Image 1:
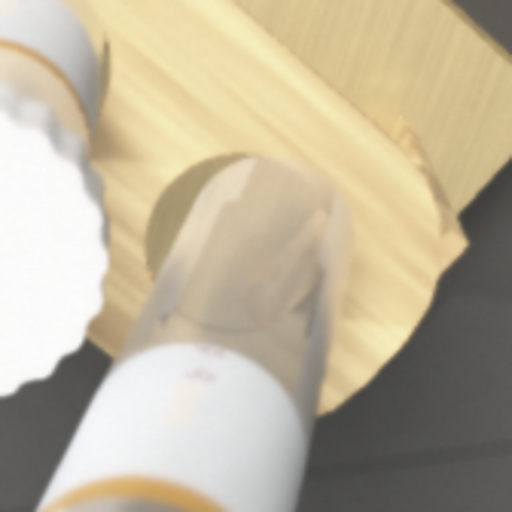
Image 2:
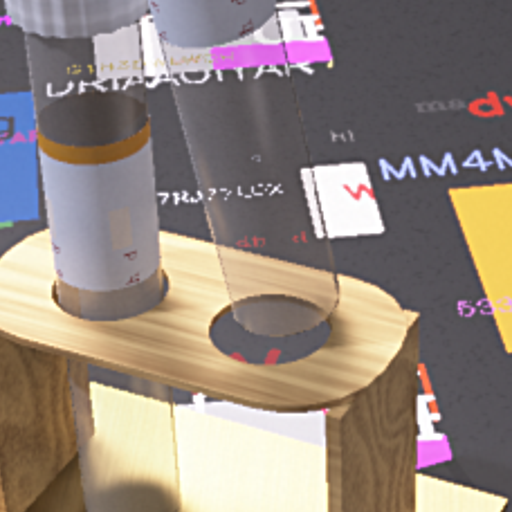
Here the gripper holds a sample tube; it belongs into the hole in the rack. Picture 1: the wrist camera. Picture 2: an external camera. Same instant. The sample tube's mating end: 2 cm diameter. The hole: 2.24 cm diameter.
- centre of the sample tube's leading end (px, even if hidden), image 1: (271, 237)
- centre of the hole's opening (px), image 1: (237, 245)
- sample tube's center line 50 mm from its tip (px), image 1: (210, 406)
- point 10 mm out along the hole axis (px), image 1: (240, 273)
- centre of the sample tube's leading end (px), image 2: (287, 305)
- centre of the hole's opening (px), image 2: (269, 328)
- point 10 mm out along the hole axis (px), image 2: (267, 282)
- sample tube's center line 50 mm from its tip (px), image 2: (228, 67)
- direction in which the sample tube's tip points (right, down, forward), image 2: [0.20, 0.74, 0.64]
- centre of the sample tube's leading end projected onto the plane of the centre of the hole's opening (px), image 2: (288, 319)
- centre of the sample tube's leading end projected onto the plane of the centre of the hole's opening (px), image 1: (270, 229)
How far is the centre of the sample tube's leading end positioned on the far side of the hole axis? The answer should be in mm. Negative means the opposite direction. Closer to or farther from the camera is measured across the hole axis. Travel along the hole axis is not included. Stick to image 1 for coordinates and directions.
-1.3
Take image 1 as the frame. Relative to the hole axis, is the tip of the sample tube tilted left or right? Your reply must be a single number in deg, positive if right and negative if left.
10
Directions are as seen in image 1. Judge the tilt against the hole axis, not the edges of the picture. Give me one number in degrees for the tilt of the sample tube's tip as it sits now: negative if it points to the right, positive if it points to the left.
-10°
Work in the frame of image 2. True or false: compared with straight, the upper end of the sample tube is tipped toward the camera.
True
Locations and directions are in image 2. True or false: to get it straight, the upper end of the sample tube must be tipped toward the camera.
False
